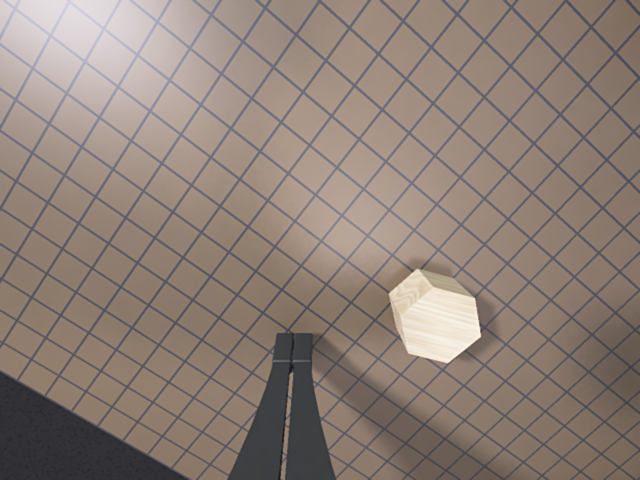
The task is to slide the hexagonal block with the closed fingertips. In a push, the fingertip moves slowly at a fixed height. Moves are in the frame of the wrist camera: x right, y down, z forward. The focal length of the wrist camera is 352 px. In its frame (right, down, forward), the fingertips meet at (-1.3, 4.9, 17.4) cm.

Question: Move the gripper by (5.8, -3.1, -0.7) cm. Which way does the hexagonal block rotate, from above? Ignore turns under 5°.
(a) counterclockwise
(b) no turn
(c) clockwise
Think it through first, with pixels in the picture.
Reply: The push goes from (294, 338) to (414, 277).
In the picture, it goes mostly right.
The center of mass is at (431, 313). Projected to the push's height, it's at (427, 307).
The push's line passes above the center of mass.
Pushing right, above the center of mass, turns it clockwise.
Answer: c
